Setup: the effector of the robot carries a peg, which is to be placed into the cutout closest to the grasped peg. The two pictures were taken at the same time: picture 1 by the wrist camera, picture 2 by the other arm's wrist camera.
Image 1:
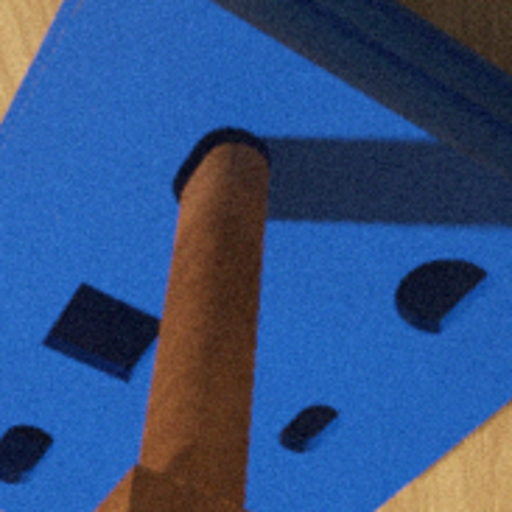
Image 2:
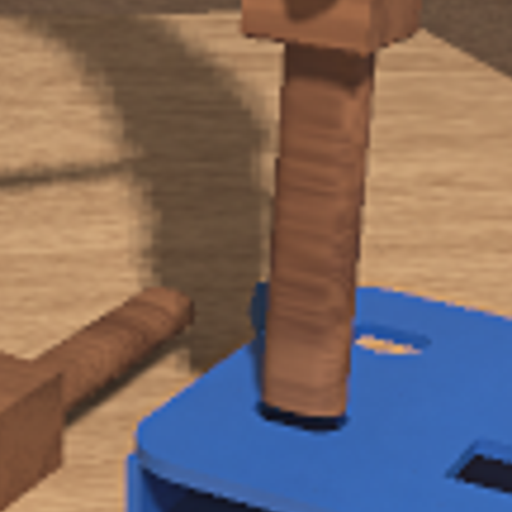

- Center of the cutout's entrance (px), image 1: (221,175)
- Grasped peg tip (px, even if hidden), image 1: (225,185)
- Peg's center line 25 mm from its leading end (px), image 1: (213,286)
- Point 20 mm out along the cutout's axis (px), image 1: (211,253)
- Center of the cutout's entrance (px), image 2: (300,413)
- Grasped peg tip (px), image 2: (303,403)
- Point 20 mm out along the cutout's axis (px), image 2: (307,318)
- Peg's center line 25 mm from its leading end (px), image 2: (312,283)
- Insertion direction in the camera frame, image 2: [-0.08, 0.90, 0.42]
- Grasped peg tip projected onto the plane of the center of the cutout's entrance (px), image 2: (303,411)
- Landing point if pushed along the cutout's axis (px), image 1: (226,178)

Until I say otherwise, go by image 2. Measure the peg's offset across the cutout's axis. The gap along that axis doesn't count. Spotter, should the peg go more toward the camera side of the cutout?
Yes

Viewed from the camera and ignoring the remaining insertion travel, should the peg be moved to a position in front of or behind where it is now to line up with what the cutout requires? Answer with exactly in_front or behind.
in_front

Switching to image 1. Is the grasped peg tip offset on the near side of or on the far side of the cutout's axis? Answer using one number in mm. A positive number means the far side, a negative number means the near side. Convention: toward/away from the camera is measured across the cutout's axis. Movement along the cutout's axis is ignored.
0.5

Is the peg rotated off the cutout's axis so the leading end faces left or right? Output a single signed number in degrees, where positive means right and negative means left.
0
